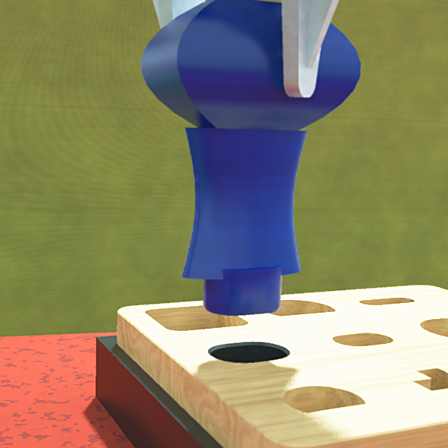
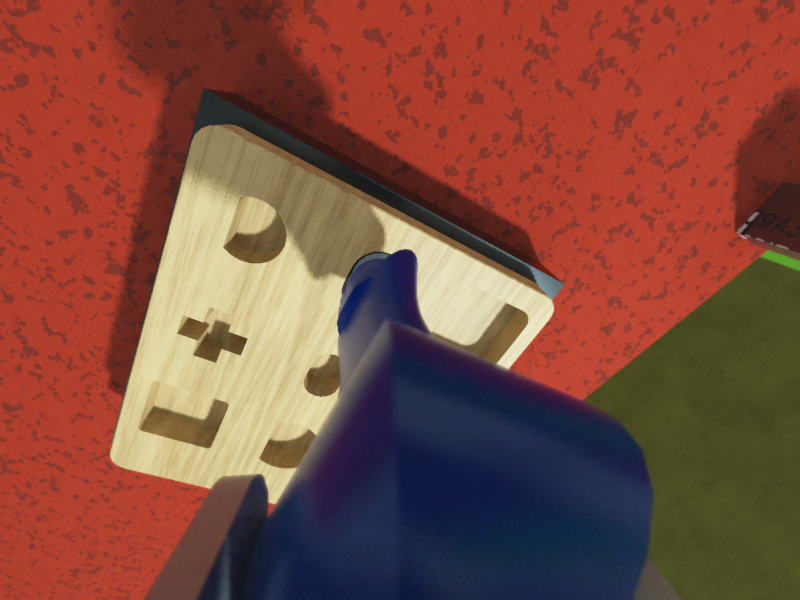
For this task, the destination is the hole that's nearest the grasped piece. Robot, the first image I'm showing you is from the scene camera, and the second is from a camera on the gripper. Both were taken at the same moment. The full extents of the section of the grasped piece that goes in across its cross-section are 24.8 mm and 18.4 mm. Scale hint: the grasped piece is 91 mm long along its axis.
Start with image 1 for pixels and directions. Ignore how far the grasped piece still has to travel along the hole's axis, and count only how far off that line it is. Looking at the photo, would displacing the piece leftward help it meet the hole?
No
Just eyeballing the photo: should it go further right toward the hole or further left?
It should go further right.
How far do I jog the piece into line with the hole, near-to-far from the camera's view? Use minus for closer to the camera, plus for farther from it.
+4.2 mm
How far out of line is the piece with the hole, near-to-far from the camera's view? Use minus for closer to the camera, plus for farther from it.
-4.2 mm
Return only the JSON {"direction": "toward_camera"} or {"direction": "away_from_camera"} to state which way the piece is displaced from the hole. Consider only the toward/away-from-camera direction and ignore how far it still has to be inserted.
{"direction": "toward_camera"}
